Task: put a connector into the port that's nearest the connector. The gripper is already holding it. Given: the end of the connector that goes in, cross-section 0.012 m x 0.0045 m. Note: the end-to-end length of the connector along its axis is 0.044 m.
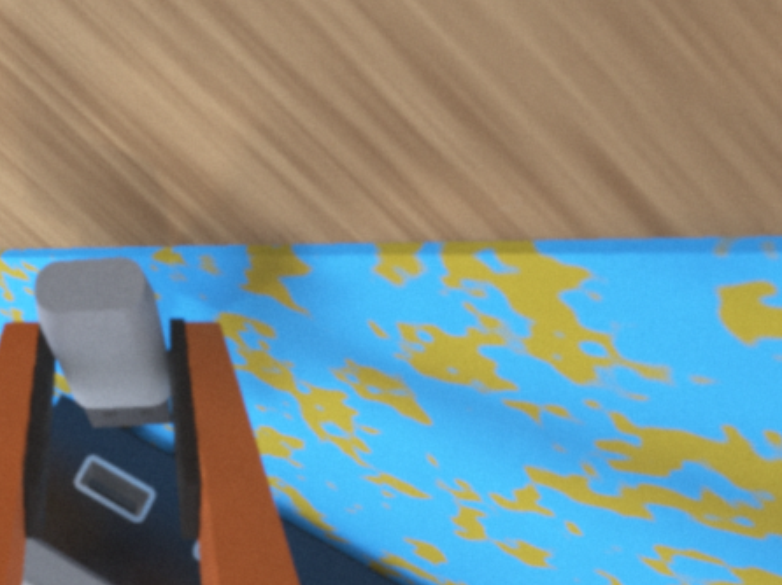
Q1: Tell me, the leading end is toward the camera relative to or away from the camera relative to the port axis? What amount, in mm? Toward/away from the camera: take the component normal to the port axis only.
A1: 0 mm
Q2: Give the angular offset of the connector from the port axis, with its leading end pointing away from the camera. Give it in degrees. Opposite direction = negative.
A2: +1.9
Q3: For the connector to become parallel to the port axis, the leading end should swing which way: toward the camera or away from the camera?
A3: Toward
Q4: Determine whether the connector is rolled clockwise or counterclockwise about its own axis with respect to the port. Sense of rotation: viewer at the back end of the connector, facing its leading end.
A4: Counterclockwise
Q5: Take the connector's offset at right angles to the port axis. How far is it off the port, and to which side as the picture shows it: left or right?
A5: 2 mm to the right
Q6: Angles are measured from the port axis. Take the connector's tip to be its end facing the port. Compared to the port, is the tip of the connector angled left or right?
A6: Right.
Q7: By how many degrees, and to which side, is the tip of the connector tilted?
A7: 8.6° to the right
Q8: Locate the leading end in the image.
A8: (132, 411)
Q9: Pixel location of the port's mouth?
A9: (114, 488)
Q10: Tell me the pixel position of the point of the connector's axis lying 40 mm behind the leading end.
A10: (94, 299)
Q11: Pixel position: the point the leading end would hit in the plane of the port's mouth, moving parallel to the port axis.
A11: (123, 491)
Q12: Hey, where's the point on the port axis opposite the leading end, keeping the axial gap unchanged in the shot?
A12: (121, 407)
